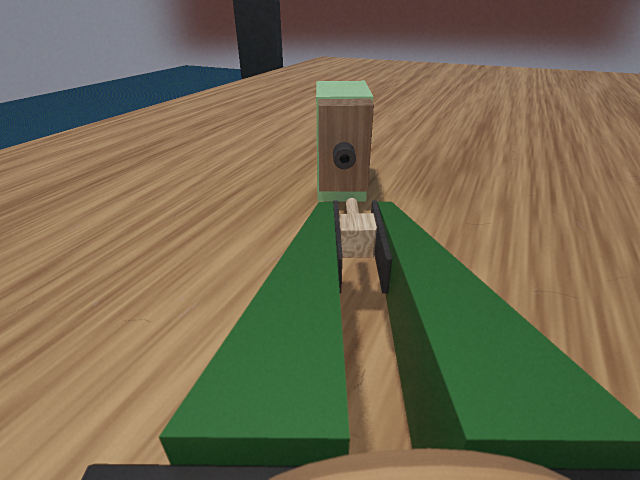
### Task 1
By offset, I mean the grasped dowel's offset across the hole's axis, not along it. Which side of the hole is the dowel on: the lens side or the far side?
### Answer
the far side
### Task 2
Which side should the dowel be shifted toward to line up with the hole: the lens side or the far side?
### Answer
the lens side
